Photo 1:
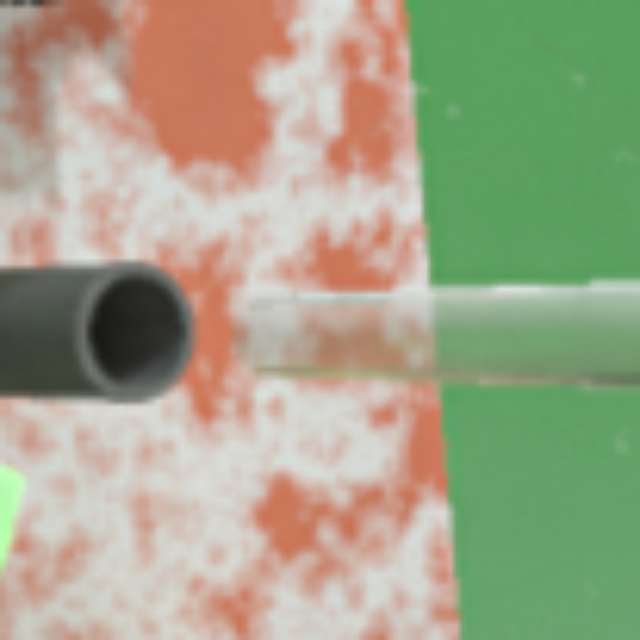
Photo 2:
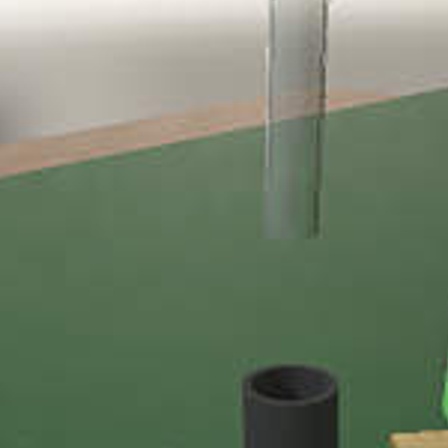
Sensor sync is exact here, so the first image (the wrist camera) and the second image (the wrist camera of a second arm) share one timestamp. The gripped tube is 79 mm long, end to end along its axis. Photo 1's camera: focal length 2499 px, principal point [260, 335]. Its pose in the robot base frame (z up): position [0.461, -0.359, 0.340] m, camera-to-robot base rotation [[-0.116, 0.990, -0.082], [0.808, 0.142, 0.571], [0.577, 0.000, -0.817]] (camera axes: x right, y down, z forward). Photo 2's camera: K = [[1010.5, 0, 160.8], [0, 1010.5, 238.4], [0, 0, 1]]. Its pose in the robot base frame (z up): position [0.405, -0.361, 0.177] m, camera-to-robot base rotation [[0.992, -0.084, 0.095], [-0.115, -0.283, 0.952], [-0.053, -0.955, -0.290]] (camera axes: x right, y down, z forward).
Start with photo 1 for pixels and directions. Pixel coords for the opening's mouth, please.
[137, 332]
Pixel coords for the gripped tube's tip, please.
[269, 335]
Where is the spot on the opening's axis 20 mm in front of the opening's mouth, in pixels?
[239, 332]
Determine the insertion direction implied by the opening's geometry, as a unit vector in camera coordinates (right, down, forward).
[-0.58, 0.00, 0.82]
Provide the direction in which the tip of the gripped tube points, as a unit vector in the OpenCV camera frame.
[-0.47, 0.00, 0.88]
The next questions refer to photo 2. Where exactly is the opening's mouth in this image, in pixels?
[289, 383]
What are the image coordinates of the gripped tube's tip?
[291, 230]
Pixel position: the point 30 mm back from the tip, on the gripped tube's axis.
[297, 39]
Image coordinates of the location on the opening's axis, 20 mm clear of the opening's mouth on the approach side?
[287, 268]
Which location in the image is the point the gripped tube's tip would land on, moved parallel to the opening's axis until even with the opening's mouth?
[293, 385]
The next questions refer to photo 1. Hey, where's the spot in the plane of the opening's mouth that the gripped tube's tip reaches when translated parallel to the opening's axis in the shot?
[131, 335]
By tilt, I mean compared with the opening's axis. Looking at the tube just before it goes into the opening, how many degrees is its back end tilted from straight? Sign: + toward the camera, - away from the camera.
+7°
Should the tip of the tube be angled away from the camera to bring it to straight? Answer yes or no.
no
